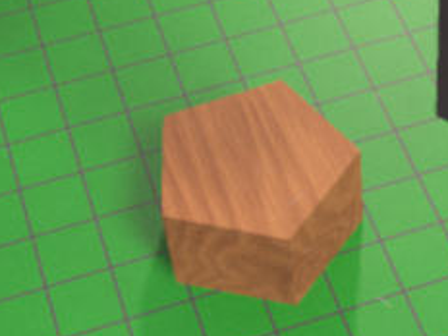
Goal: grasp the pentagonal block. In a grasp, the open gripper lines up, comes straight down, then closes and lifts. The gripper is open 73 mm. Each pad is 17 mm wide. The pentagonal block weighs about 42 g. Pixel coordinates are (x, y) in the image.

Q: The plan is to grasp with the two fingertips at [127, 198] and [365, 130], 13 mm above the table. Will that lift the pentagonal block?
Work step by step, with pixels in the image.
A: Way in: clear.
The fingers overlap it by 18 mm from their tips.
Width at the pads: 48 mm
Once gripped, the pads press on it about 20° from head-on.
Weight: about 42 g
Center of mass: [256, 193], 13 mm horizontally from the middle of where it's gripped
The pads can hold that.
Answer: Yes.
